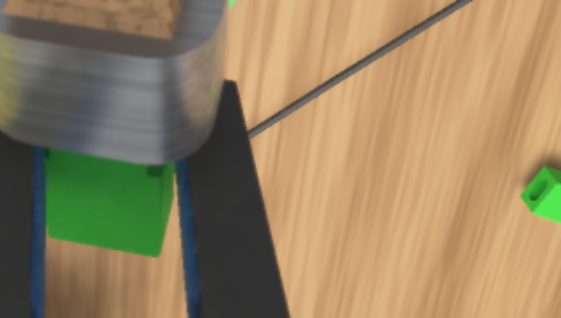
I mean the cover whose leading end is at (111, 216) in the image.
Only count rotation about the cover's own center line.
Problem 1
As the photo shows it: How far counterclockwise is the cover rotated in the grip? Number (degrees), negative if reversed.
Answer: -15
